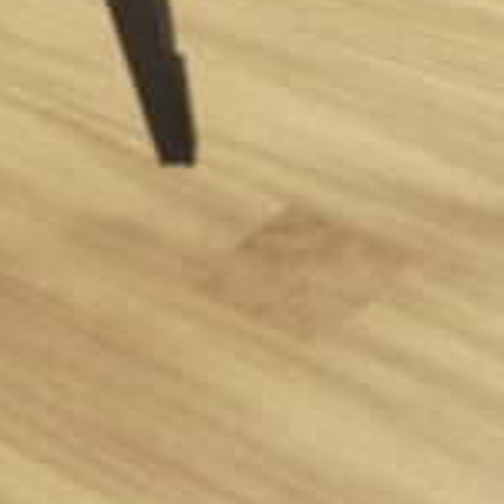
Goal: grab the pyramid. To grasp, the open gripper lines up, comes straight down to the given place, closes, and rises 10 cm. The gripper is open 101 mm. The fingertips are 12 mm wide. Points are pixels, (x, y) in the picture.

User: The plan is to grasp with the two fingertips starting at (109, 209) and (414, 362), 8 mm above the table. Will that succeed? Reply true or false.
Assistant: false
